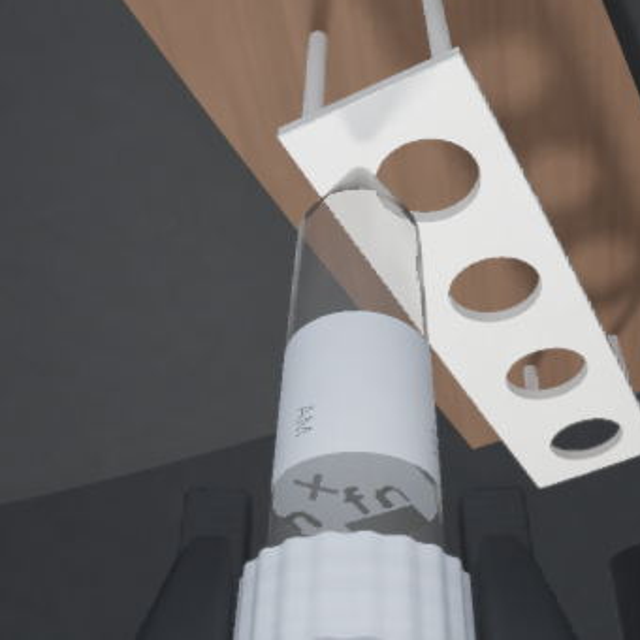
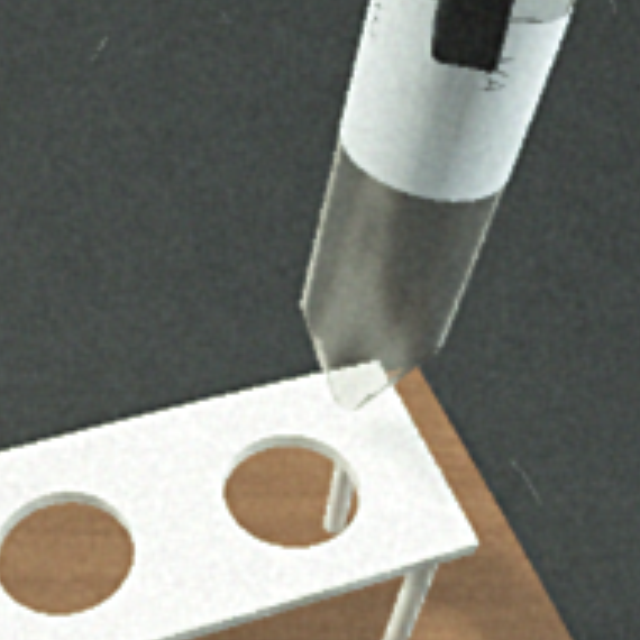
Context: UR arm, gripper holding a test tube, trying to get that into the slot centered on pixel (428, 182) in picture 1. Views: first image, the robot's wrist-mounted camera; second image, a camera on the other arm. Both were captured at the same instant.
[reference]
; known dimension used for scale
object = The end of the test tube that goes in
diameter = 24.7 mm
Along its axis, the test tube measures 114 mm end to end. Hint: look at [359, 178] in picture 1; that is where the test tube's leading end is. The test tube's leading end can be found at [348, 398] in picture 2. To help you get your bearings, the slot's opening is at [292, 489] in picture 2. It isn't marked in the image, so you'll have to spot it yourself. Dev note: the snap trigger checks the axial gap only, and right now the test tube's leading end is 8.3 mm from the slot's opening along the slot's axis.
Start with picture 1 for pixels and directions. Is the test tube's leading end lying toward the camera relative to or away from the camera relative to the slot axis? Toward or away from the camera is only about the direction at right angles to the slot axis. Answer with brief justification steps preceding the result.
Picture 1: leading end at [359, 178], slot at [428, 182]
Picture 2: leading end at [348, 398], slot at [292, 489]
Let g be the gap along the axis, d the offset away from picture 1's camera, and s the offset to the right in picture 1
s ≈ -15.6 mm
In picture 1 it looks -2.6 mm out along the axis: 0.62 g + 0.78 d + 0.05 s = -2.6
In picture 2 it looks 8.0 mm across the axis (right is positive): -1.0 d + 0.06 s = 8.0
Solving: g = 8.3 mm, d = -8.9 mm
Answer: Toward
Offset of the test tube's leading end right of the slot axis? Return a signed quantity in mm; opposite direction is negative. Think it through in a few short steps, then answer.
Leading end at [359, 178], slot at [428, 182]
Gap along the axis ≈ 8.3 mm
Pushed straight in, it lands at [359, 156]
Its miss has a component of 66.8 px left
Scale that way ≈ 4.3 px/mm
Offset = 66.8 / 4.3 = 15.5 mm
Answer: -15.5
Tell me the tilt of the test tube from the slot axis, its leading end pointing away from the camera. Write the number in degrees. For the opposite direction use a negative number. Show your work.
If it were straight, the test tube would be seen about 38° from end-on
It's seen about 34° from end-on
Its rear end leans 38 - 34 = 4° toward the camera, so its leading end points away from the camera
Answer: 4
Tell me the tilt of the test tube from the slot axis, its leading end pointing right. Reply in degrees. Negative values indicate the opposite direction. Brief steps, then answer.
Leading end at [359, 178]
50 mm back along its center line: [357, 337]
If it were straight, that would be at [361, 351]
The difference has a component of 2.4 px left
At about 5.69 px/mm, that's 2.4 / 5.69 = 0.4 mm
Its rear end leans asin(0.4 / 50) = 0° that way
Answer: 0
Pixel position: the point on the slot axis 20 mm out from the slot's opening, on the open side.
[434, 239]
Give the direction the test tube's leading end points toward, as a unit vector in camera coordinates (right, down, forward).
[0.00, -0.52, 0.85]
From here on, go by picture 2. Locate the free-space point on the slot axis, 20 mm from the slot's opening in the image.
[301, 419]
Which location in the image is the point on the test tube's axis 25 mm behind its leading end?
[378, 301]
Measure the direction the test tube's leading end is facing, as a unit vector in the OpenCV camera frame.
[-0.17, 0.55, 0.82]
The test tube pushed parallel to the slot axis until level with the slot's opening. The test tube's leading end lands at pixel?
[343, 426]
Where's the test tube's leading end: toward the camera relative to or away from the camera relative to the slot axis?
Away
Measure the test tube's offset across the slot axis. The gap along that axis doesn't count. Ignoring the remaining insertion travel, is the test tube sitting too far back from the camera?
Yes.
